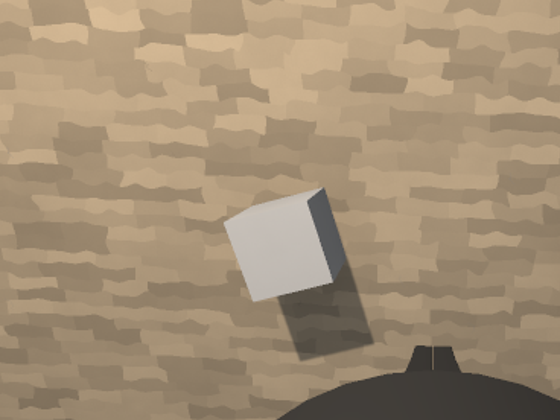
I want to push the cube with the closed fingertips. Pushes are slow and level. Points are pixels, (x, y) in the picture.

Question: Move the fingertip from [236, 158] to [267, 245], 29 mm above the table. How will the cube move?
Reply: It slides, and turns counterclockwise by about 25° (seen from above).
